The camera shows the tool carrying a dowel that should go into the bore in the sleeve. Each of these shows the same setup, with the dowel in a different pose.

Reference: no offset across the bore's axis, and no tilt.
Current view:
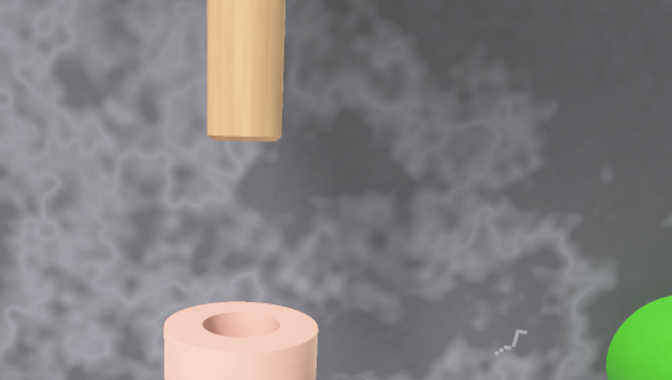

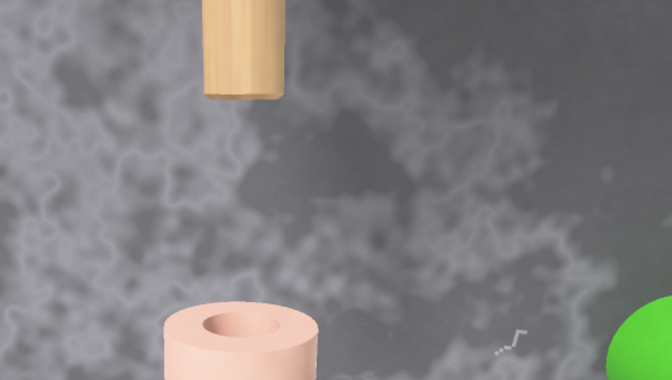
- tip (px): [244, 98]

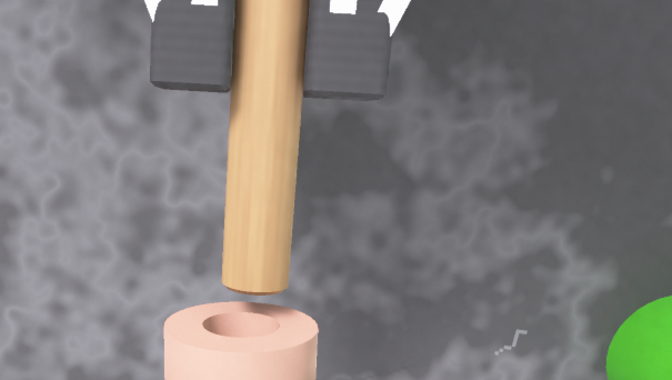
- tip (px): [254, 287]

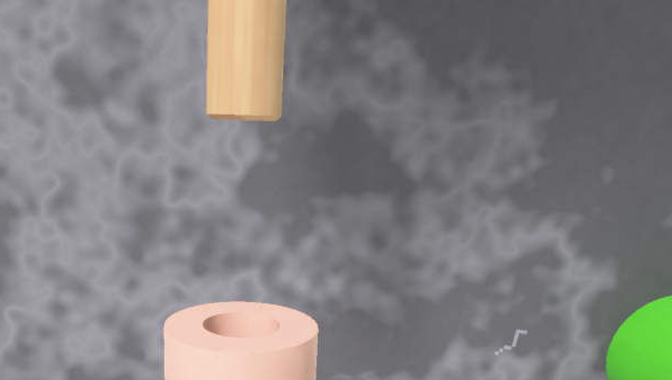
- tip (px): [243, 119]

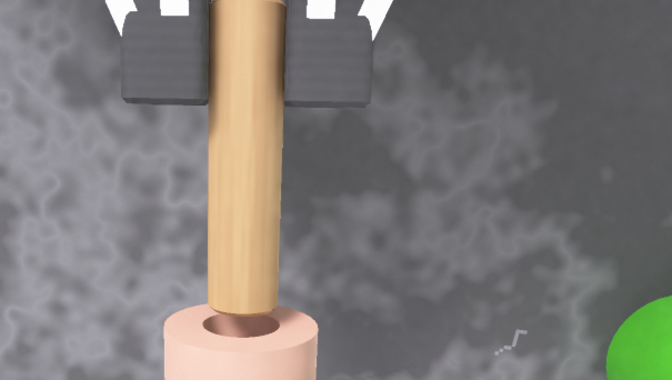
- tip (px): [242, 307]
